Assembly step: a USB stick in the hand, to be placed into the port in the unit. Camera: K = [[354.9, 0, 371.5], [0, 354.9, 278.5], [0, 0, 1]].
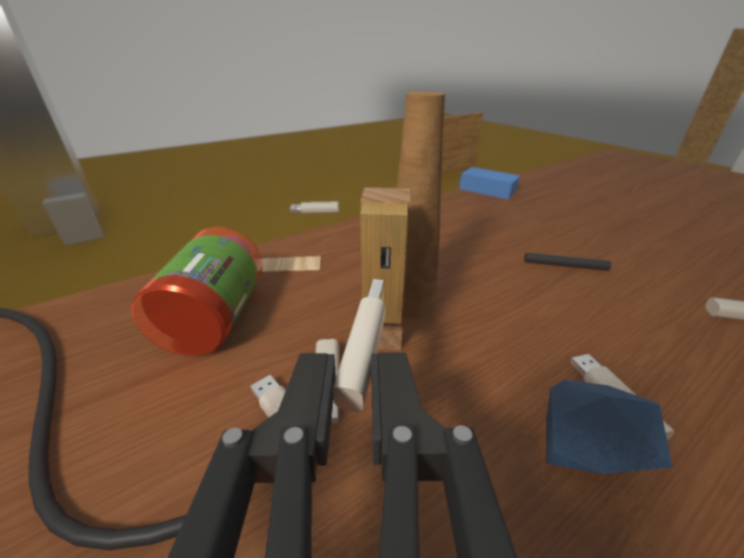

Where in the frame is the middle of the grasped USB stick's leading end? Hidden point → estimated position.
(378, 289)

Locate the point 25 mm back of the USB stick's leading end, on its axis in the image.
(366, 333)

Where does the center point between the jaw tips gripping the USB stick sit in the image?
(353, 365)

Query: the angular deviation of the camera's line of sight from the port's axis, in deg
30

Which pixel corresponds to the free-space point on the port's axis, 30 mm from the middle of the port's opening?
(382, 294)

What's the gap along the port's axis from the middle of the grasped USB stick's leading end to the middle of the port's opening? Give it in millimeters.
23.4 mm

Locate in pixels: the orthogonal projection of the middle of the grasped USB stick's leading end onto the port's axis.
(382, 285)

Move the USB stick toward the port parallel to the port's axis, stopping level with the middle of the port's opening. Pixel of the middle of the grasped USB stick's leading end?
(381, 262)

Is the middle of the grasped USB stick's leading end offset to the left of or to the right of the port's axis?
left

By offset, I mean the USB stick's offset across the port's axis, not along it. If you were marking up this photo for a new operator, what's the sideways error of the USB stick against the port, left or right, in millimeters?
Left, 1.7 mm

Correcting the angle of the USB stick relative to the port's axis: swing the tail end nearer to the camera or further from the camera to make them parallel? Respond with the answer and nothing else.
nearer

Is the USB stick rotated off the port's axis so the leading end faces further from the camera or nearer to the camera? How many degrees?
8° nearer

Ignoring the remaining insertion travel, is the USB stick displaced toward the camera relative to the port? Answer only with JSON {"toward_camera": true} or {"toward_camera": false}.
{"toward_camera": false}

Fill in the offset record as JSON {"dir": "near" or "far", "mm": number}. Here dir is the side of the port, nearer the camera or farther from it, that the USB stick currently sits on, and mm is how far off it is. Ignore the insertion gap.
{"dir": "far", "mm": 2.6}

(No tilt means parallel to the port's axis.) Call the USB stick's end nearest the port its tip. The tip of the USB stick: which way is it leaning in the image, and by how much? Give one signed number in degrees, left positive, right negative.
-6°

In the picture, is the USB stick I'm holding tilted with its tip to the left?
No

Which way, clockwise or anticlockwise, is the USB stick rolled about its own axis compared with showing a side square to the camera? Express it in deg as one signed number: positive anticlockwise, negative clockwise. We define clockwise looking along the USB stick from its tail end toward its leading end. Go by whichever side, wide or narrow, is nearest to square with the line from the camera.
12
